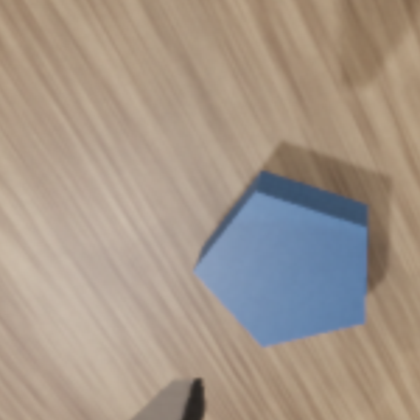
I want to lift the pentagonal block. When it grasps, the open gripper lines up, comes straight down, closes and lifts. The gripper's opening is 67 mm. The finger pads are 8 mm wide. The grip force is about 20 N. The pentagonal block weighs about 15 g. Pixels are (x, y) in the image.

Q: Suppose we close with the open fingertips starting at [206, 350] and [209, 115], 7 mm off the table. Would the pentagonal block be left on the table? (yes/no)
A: yes
